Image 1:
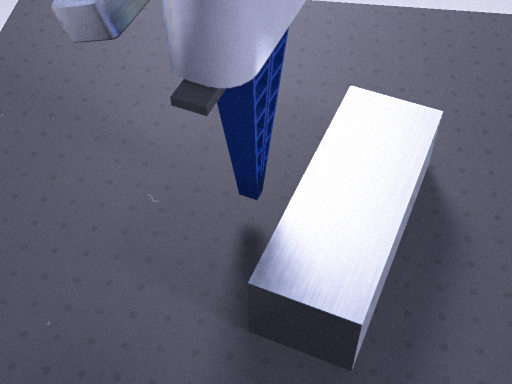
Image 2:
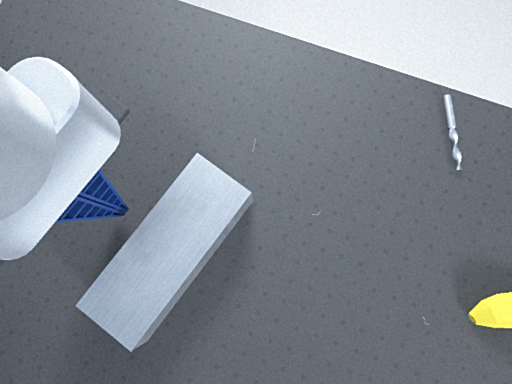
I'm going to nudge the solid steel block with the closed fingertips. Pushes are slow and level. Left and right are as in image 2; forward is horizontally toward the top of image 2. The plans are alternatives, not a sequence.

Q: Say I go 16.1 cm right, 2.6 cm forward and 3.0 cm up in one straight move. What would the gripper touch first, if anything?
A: The solid steel block

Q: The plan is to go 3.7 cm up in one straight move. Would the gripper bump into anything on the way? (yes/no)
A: no

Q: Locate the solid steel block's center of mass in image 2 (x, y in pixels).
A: [171, 249]

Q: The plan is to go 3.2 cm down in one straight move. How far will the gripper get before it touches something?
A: About 1.6 cm

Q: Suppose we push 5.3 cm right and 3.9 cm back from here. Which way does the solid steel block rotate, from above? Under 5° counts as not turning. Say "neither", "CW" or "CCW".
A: neither

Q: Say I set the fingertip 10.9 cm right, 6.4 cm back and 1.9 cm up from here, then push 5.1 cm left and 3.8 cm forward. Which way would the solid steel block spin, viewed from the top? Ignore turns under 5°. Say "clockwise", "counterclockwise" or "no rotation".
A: counterclockwise

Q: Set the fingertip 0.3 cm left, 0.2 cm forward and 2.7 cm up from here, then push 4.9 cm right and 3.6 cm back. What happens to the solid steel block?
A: It slides along with almost no turn.

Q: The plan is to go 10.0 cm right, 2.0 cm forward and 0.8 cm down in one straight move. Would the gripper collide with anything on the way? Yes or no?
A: Yes

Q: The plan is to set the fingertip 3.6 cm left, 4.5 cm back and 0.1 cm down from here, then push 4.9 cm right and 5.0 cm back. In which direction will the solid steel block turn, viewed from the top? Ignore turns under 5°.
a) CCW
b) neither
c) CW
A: a

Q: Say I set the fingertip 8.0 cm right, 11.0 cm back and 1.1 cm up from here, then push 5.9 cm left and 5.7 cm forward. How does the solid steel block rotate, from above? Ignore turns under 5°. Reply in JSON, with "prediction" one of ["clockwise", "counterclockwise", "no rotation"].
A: {"prediction": "clockwise"}

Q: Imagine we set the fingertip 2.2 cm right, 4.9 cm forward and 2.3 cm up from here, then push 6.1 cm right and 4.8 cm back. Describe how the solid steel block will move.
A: It slides, and turns clockwise by about 20° (seen from above).

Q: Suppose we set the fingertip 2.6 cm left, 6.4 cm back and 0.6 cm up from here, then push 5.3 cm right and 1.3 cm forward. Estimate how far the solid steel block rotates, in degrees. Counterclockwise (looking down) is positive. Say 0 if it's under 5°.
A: 14
